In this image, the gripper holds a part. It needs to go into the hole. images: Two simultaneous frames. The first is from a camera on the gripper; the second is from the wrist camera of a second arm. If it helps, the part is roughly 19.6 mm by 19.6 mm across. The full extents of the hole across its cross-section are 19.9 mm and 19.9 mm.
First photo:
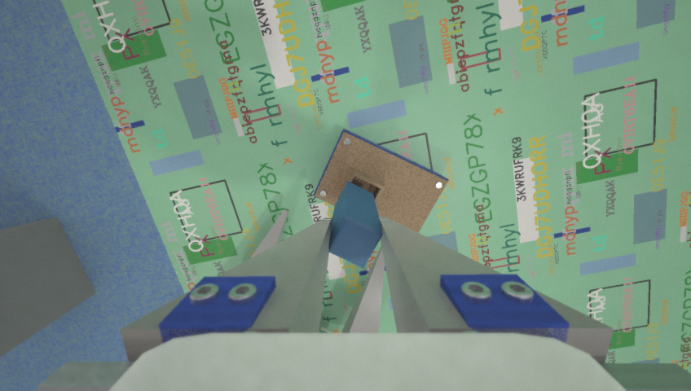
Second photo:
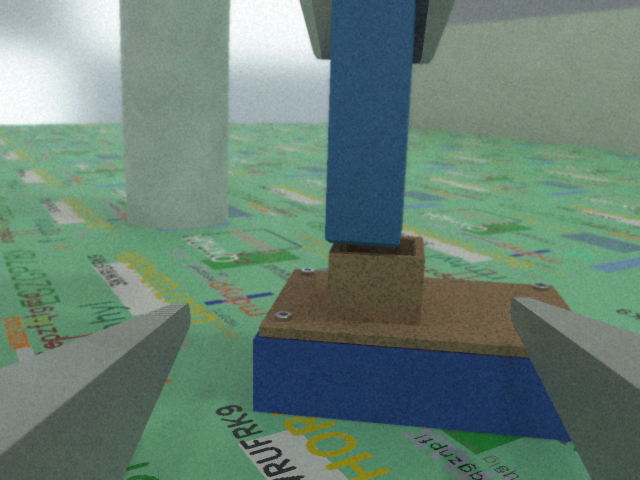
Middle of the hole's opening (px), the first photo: (361, 195)
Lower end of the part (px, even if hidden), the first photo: (353, 199)
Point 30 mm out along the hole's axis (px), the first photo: (362, 208)
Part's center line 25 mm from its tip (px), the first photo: (353, 210)
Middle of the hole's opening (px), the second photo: (378, 244)
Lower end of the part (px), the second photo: (365, 237)
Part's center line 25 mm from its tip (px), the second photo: (369, 146)
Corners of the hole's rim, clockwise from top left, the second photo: (346, 234), (413, 238), (414, 255), (340, 250)
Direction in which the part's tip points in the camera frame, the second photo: [-0.03, 0.97, 0.25]
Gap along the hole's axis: 2.7 mm
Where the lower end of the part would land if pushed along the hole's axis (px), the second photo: (364, 247)
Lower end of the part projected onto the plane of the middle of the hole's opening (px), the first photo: (353, 198)
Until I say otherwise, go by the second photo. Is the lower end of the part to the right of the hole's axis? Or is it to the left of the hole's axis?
Left
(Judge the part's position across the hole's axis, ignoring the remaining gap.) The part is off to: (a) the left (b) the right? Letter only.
a
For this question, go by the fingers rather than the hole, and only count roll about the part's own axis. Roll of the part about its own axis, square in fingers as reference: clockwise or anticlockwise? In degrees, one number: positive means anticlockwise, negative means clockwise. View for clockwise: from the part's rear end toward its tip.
-28
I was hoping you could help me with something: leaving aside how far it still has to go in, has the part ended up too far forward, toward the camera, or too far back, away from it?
forward
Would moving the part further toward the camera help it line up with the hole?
No
